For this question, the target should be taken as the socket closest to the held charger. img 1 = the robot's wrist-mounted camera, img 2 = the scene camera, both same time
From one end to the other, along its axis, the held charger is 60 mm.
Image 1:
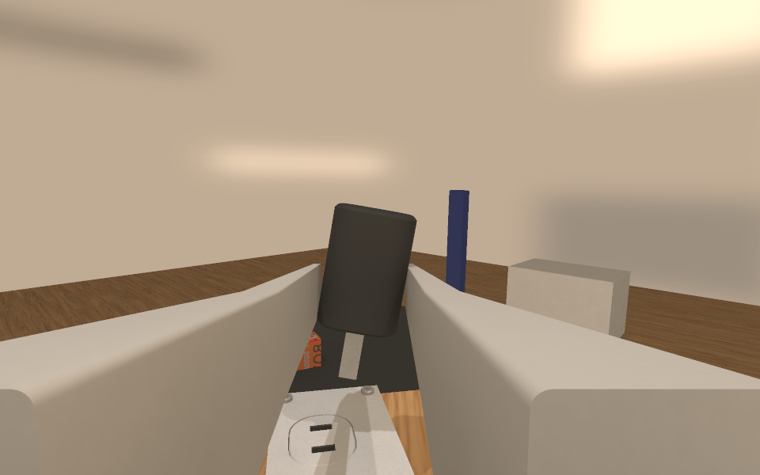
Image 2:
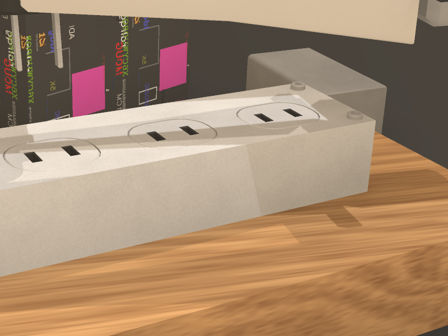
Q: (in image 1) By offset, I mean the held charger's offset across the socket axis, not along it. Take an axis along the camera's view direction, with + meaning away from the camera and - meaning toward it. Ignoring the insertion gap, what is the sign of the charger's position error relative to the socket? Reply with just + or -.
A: +
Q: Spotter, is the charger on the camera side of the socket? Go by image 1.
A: No
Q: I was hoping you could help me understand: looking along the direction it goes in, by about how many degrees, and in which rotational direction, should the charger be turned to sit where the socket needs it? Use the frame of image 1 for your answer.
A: 12° counterclockwise
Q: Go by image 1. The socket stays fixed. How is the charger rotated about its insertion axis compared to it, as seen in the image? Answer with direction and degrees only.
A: clockwise 12 degrees
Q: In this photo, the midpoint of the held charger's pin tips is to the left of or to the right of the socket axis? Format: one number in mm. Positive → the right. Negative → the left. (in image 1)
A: 9.7
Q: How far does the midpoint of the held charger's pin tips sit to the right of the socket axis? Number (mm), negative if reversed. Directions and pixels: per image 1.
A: 9.7
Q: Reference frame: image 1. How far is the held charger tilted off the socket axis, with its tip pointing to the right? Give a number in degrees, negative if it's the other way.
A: -9
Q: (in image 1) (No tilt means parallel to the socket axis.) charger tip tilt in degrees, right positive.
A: -9
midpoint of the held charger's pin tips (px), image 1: [348, 370]
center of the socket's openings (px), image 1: [322, 437]
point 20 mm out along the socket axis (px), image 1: [322, 386]
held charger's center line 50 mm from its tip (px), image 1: [372, 236]
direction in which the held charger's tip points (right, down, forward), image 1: [-0.17, 0.98, 0.11]
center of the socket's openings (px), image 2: [52, 153]
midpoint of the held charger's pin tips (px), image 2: [39, 68]
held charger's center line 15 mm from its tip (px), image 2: [35, 20]
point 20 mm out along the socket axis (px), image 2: [50, 94]
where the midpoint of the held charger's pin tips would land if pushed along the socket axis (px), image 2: [41, 143]
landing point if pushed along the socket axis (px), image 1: [348, 434]
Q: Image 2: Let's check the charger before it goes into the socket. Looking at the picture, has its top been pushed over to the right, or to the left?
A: Left
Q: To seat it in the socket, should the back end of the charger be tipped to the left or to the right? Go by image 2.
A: right
